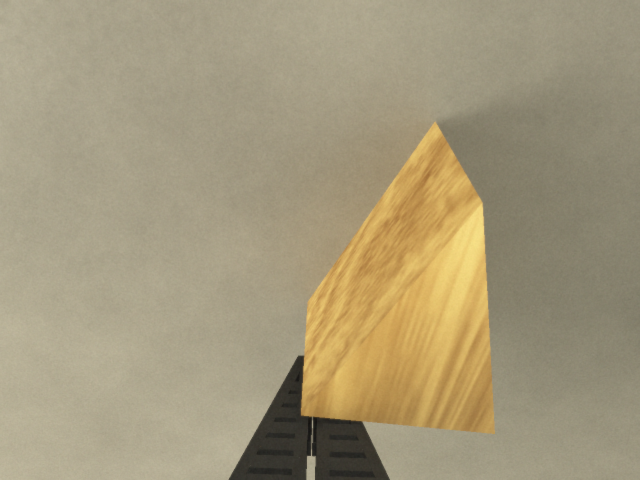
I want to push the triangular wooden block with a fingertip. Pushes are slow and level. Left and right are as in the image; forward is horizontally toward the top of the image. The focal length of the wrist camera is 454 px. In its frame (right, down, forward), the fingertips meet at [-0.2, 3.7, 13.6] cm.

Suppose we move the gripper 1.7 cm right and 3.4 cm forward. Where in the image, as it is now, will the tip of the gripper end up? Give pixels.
[377, 272]

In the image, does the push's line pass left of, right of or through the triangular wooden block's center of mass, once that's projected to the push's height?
Left of it

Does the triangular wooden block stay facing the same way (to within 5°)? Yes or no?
No
